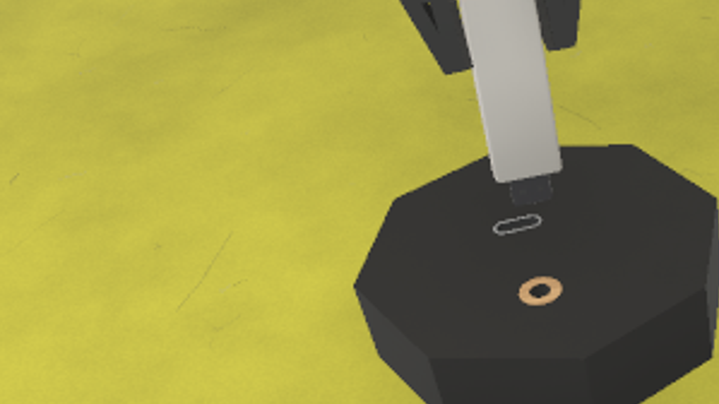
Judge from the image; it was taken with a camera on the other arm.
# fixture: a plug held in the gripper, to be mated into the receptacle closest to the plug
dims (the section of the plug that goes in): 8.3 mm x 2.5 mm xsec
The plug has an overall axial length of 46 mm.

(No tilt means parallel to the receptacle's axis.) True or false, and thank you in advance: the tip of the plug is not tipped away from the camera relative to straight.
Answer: True

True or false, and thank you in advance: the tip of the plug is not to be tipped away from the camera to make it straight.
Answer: False

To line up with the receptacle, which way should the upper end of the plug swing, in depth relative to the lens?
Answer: Toward the lens

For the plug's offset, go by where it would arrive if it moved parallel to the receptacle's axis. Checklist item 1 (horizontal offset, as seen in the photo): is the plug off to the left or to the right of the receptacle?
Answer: Right

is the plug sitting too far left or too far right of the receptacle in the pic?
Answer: too far right

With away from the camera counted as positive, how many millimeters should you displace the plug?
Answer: -2.2 mm

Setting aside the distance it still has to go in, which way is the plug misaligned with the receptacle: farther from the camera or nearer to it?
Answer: Farther

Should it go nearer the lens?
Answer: Yes
